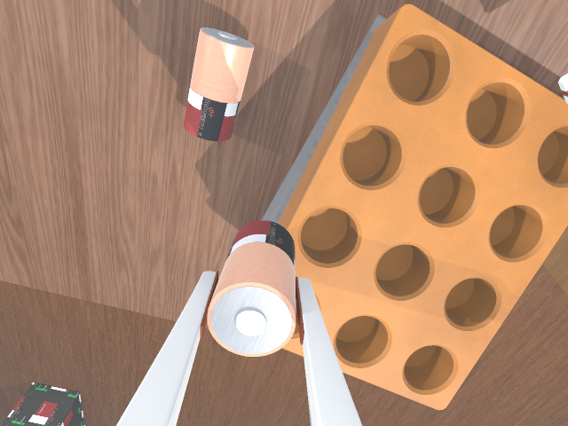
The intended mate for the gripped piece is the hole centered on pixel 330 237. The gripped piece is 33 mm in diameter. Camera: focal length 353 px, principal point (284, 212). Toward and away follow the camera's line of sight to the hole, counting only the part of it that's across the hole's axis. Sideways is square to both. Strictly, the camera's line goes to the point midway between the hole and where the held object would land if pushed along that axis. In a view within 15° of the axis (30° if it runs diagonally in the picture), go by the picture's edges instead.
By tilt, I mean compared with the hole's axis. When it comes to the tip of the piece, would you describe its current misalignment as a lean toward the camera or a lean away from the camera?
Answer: Toward
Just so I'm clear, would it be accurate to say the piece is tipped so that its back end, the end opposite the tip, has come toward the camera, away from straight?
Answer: No
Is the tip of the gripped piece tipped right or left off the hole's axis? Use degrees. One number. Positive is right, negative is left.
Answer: 8
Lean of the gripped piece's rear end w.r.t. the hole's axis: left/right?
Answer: Left
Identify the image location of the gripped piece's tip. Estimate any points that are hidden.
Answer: (263, 249)
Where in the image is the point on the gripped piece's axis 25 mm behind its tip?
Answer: (259, 272)
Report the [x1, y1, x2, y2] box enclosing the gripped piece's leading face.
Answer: [232, 220, 295, 276]
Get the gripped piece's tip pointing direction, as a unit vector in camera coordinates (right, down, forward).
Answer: [0.02, -0.34, 0.94]
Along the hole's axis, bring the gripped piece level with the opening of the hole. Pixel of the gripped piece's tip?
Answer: (263, 241)
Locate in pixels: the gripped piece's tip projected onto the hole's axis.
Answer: (335, 244)
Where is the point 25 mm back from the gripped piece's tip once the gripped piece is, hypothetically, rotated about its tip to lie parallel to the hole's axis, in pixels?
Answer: (265, 266)
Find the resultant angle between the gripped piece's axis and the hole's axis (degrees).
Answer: 9
